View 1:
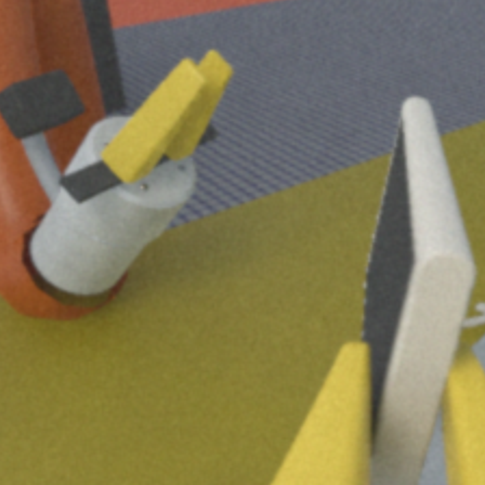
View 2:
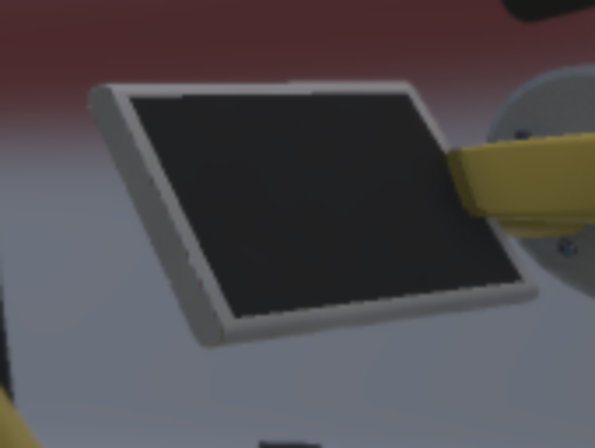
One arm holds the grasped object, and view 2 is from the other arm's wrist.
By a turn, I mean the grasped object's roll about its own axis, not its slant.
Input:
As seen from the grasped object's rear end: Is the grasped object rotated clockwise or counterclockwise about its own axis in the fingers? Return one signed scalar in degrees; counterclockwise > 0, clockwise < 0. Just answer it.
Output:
-13
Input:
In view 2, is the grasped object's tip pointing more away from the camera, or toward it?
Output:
Toward
